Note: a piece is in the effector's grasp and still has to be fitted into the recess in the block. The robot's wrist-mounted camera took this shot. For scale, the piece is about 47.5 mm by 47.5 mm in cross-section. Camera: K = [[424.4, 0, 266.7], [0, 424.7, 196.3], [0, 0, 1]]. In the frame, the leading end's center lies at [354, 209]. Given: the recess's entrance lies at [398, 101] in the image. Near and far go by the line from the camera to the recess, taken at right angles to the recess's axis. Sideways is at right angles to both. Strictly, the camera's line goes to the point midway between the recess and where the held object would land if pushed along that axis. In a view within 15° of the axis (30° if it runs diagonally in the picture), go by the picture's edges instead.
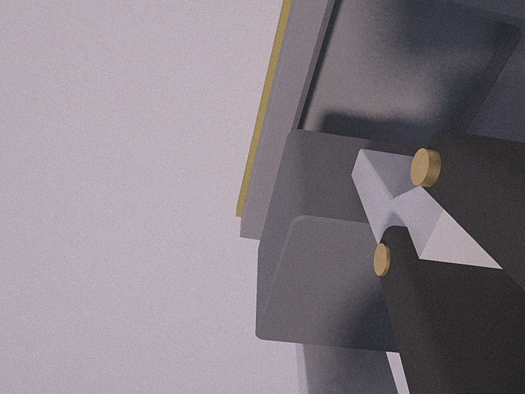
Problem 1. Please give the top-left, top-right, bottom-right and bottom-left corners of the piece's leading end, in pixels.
[291, 128], [475, 157], [401, 269], [258, 252]
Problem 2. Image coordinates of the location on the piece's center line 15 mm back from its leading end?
[363, 252]
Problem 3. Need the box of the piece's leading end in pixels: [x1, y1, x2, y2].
[258, 128, 475, 269]
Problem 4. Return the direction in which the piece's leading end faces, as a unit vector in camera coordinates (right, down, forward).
[0.01, -0.69, 0.72]
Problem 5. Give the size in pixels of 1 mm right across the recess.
3.9
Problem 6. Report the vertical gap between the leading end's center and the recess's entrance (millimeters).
16.2
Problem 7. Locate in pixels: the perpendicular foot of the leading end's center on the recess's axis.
[415, 131]
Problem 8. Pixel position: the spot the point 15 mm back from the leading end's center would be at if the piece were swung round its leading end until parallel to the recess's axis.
[365, 248]
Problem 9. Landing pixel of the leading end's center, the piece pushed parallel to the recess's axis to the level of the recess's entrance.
[345, 175]
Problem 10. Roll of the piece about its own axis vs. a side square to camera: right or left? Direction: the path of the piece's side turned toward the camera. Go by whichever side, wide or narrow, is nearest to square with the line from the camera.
Right
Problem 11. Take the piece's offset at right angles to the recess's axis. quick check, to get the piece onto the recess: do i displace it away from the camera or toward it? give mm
toward the camera, 17.2 mm
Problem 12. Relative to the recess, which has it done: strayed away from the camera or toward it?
away
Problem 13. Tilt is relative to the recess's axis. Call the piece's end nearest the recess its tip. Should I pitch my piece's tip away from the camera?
Yes.
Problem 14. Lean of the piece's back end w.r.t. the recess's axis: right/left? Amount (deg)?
3.3 degrees left
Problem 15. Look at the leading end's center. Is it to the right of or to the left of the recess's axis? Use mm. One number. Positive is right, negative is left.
-21.0
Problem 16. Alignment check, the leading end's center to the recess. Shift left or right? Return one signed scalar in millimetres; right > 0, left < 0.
+21.0
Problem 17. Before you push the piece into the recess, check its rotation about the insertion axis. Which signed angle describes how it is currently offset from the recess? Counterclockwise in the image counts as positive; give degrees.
+2.2°
